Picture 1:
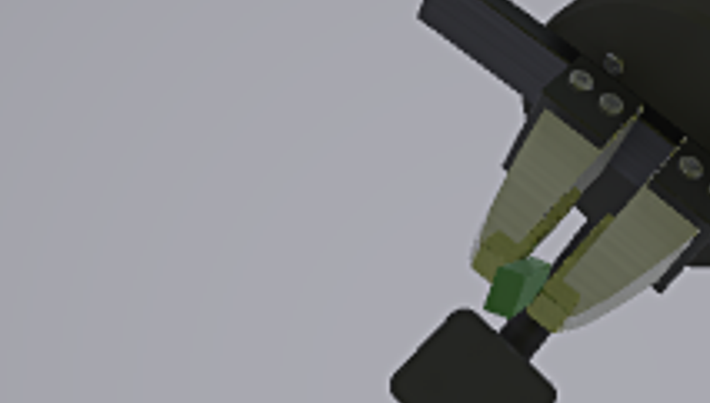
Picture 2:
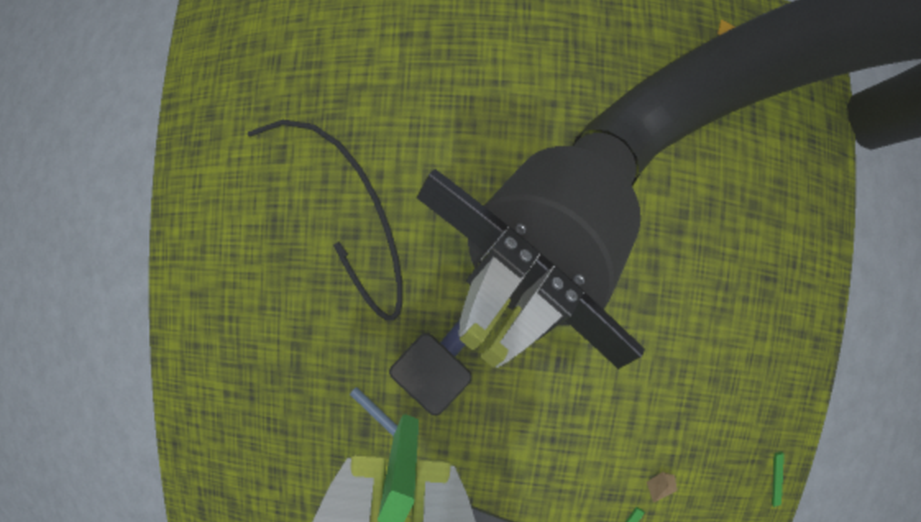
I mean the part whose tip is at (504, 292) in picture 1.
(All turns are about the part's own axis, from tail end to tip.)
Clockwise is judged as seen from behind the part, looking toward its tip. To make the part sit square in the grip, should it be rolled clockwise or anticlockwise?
anticlockwise
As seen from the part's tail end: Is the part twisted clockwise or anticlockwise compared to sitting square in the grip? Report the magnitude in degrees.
18° clockwise
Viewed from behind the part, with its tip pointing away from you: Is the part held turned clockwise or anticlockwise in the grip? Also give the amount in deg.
18° clockwise
